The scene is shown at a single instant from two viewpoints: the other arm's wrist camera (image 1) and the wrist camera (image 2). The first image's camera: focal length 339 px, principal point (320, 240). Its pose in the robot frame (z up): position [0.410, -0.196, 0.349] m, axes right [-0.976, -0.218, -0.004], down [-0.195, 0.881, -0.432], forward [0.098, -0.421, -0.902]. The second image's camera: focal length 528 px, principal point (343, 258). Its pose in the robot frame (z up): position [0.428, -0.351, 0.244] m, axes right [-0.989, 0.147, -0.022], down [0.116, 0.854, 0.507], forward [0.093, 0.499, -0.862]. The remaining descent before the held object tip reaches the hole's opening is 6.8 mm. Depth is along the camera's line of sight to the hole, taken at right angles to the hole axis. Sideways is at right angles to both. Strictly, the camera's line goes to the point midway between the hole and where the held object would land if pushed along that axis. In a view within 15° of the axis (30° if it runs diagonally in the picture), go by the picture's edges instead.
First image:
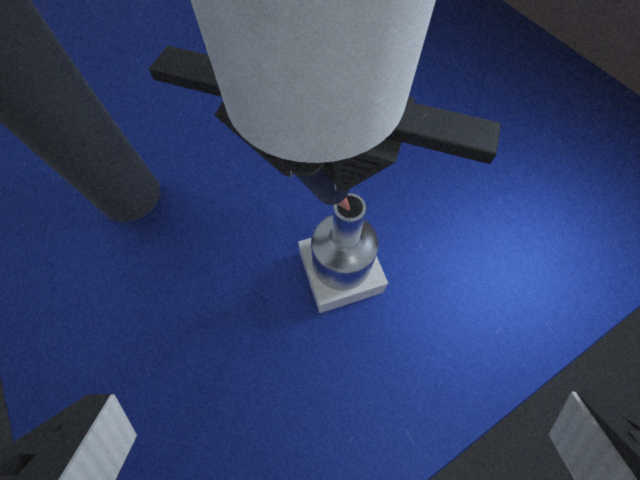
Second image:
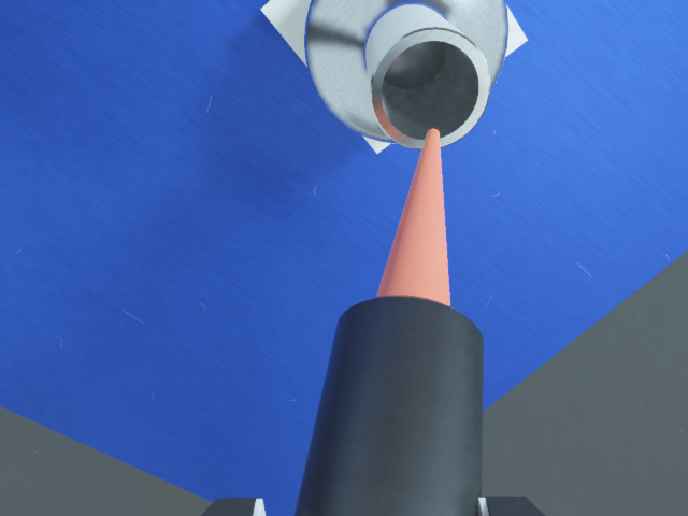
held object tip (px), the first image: (348, 208)
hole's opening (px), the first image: (349, 206)
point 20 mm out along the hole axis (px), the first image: (352, 191)
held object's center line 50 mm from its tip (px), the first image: (330, 185)
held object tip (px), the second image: (433, 133)
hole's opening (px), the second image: (429, 92)
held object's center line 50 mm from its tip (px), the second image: (405, 363)
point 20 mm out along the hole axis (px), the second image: (444, 121)
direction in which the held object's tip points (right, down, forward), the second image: [0.18, -0.76, 0.63]
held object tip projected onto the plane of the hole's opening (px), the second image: (428, 123)
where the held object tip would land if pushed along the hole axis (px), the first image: (347, 213)

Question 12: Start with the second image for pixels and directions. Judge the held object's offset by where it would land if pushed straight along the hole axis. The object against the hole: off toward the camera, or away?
away

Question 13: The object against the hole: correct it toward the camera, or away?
toward the camera

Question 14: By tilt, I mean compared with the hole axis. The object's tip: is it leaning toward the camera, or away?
toward

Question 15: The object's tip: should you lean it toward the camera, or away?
away

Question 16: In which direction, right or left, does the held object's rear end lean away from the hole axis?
left

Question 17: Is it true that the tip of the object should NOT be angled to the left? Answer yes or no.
no

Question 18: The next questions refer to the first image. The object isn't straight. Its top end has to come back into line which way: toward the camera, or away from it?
away
